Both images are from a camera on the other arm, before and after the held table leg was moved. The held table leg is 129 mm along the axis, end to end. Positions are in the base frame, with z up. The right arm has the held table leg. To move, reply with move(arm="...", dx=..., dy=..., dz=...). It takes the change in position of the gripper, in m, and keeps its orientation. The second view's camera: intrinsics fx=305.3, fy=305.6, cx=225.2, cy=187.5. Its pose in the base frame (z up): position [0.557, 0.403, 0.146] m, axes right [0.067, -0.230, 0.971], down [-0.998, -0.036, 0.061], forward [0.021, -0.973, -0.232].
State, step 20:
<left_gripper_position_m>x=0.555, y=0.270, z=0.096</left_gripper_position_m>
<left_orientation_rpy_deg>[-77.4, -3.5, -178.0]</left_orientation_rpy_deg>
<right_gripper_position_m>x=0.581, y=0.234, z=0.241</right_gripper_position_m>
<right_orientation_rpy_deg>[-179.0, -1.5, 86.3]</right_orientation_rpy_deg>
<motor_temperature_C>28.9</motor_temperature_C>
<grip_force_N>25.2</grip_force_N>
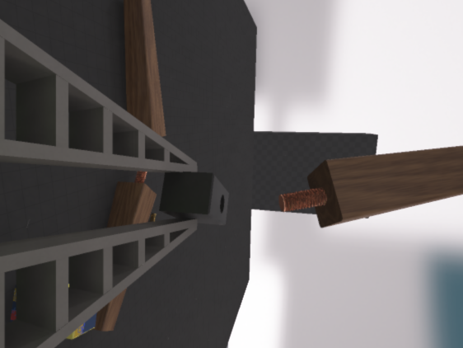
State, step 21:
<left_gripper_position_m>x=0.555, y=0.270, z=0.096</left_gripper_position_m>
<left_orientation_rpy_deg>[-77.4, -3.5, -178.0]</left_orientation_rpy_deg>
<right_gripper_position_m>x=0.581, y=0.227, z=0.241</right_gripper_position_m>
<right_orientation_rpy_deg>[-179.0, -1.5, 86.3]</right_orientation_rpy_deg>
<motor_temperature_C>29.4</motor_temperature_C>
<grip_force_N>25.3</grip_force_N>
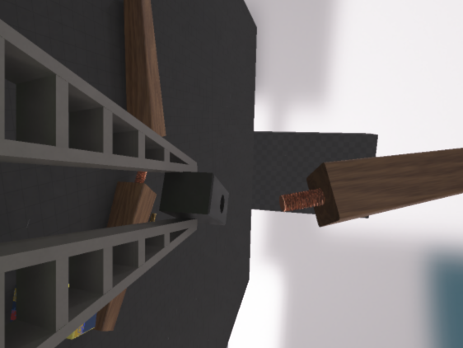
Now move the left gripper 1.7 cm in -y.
move(arm="left", dx=0.000, dy=-0.017, dz=0.000)
